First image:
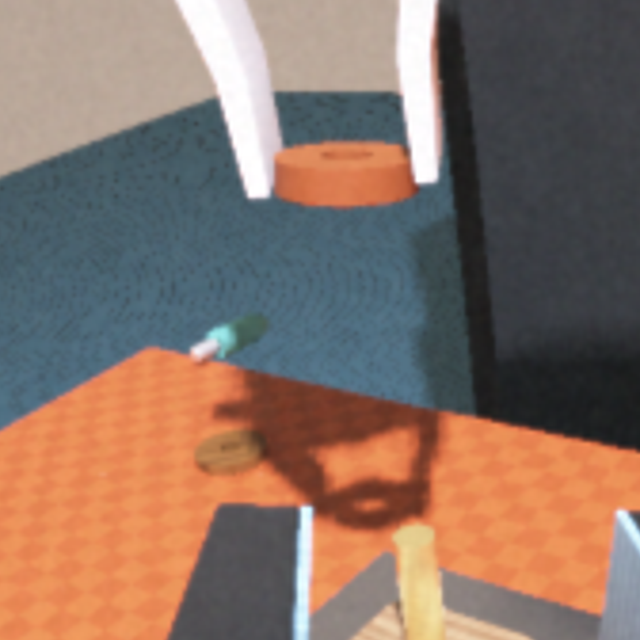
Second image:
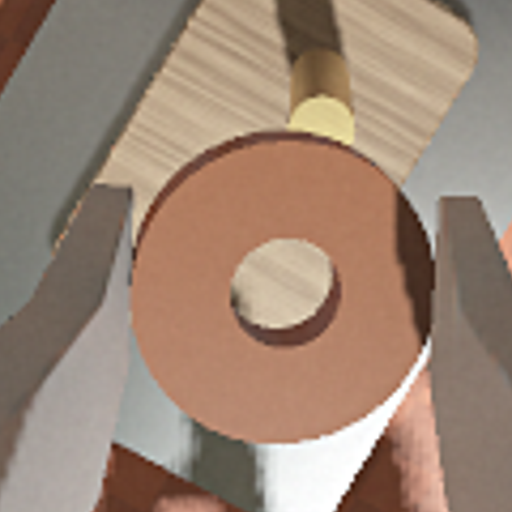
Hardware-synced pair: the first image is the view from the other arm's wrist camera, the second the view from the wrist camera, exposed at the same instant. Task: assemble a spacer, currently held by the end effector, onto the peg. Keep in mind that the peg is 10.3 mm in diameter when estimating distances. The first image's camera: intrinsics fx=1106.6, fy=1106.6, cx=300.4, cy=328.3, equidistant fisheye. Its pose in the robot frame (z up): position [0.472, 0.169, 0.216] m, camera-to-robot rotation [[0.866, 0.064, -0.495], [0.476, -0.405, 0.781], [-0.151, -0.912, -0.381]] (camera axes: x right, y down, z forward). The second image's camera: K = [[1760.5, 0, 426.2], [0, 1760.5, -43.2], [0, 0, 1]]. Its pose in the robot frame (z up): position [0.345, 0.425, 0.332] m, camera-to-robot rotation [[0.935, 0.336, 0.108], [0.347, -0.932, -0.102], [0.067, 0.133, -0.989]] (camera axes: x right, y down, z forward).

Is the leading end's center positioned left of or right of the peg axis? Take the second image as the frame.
Left
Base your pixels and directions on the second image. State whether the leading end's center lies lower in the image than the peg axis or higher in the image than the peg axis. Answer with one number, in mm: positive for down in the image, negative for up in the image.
-4.5
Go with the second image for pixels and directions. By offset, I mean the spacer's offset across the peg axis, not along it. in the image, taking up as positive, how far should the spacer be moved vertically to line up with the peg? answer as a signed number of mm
-4.5 mm
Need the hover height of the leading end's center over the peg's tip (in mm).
85.8 mm
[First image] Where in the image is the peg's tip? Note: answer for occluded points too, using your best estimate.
(413, 536)
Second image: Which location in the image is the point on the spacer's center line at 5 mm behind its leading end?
(283, 287)
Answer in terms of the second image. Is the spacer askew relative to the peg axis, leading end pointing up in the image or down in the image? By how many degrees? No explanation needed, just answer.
Down, 4 degrees
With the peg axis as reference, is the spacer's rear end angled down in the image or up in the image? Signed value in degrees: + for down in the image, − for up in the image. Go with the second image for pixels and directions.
-4
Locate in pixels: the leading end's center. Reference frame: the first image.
(347, 190)
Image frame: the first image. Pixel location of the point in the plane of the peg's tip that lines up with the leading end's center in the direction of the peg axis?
(394, 527)
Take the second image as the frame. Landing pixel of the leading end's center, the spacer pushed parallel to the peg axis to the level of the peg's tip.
(287, 101)
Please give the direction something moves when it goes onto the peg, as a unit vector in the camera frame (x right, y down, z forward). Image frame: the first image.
[0.15, 0.91, 0.38]
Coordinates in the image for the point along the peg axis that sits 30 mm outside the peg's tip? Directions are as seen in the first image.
(400, 428)
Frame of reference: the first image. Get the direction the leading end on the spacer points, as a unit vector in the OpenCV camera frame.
[0.03, 0.94, 0.33]
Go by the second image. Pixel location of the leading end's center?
(278, 275)
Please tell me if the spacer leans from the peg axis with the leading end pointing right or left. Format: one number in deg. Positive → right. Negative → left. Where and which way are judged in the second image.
-6
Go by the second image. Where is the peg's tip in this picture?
(321, 129)
